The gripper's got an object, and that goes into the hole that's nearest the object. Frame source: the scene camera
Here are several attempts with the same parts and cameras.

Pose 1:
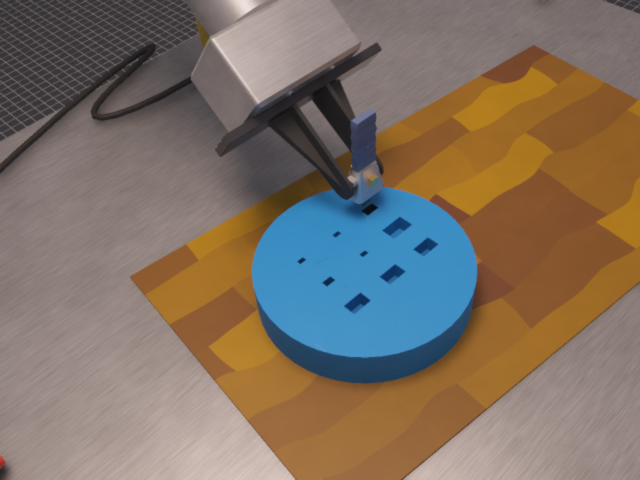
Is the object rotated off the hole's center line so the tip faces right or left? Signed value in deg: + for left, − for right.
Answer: 0
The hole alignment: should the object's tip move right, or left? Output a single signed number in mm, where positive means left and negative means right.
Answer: -3.5
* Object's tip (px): (364, 201)
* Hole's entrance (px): (369, 209)

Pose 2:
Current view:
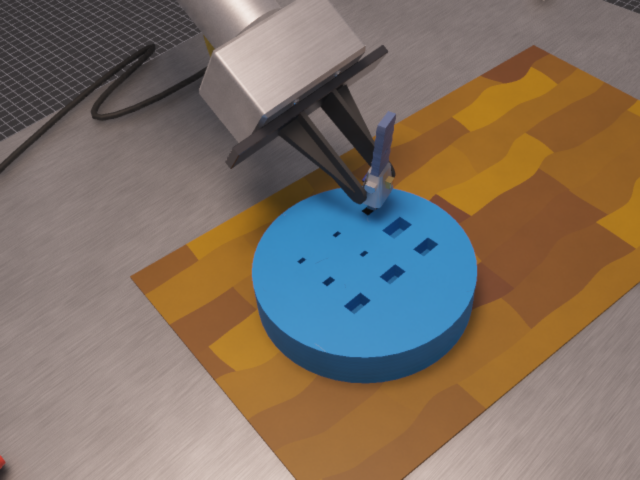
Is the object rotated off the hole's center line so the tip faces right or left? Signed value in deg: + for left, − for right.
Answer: 6
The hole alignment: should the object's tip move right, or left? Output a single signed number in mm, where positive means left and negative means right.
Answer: 2.5
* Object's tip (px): (373, 205)
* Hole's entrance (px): (369, 209)

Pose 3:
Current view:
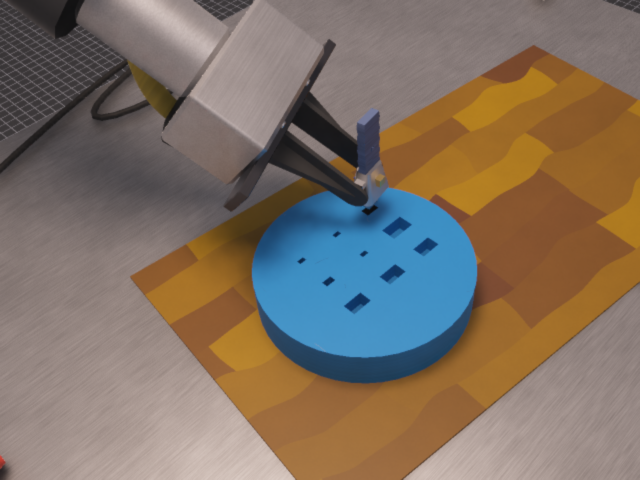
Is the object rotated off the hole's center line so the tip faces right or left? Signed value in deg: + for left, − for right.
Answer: 0
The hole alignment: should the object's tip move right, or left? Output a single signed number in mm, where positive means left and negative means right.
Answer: 0.1
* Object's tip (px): (369, 203)
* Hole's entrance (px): (369, 209)

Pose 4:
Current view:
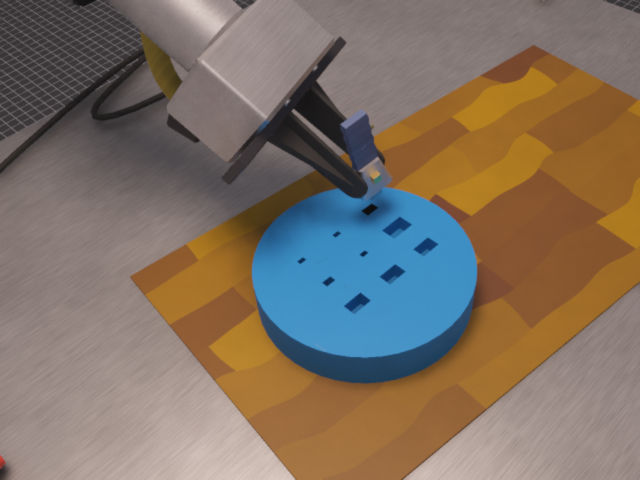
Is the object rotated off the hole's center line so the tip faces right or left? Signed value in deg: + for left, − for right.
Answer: -10
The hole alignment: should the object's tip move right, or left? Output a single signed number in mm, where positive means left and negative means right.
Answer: 2.9
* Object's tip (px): (374, 194)
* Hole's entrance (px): (369, 209)
